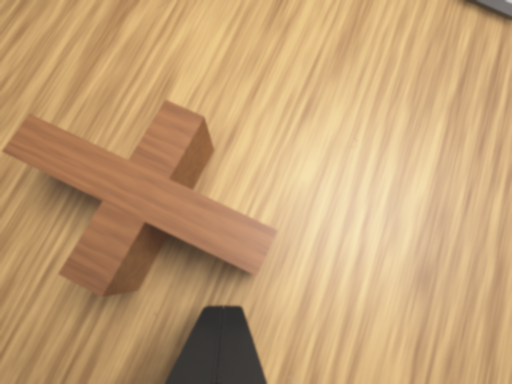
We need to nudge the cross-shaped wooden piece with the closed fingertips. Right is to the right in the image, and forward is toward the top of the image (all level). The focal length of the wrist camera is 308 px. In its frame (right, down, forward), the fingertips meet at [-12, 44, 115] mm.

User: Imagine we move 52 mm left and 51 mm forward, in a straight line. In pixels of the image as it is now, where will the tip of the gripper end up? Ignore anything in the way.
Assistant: [100, 176]

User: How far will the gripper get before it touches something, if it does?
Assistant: About 31 mm

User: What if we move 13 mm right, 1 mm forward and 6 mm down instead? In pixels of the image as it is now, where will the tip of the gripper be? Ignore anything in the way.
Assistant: [256, 305]

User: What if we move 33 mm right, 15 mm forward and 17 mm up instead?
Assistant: [319, 267]
